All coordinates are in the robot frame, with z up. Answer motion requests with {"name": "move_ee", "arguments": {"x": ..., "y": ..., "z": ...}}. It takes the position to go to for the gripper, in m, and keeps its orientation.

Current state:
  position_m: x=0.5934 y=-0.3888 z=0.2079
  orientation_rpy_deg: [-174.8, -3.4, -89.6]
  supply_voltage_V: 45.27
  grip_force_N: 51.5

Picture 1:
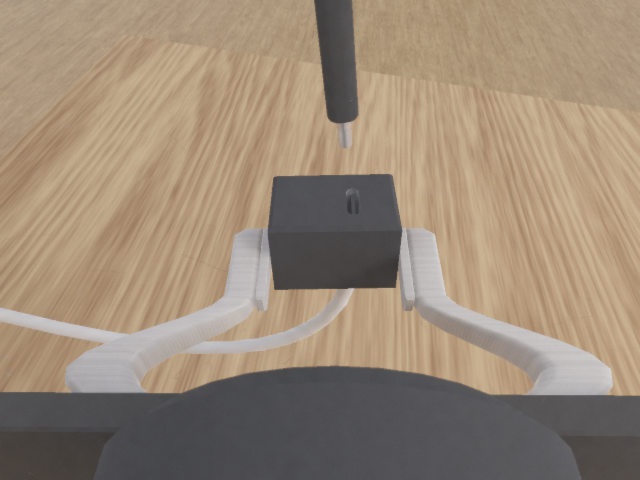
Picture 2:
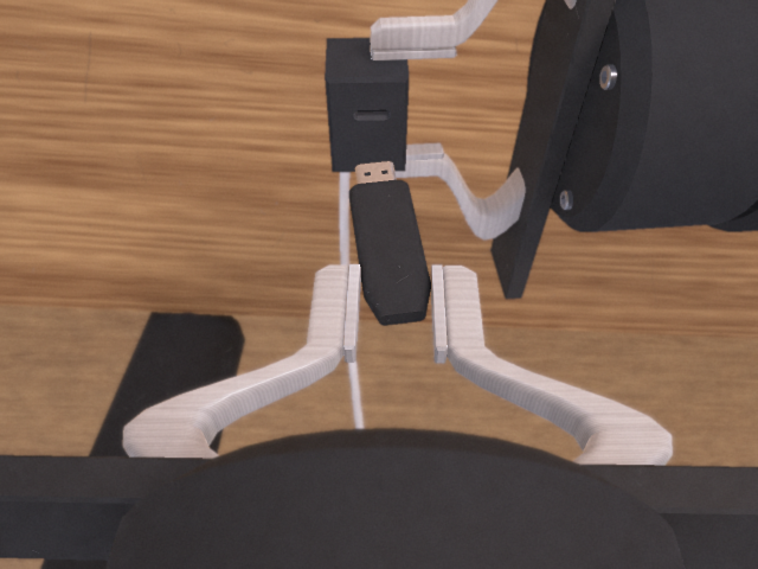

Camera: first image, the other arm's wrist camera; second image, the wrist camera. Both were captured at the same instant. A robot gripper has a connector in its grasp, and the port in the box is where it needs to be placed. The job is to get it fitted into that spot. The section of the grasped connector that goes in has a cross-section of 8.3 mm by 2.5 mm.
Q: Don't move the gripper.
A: {"name": "move_ee", "arguments": {"x": 0.5934, "y": -0.3888, "z": 0.2079}}

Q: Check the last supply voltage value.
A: 45.27 V
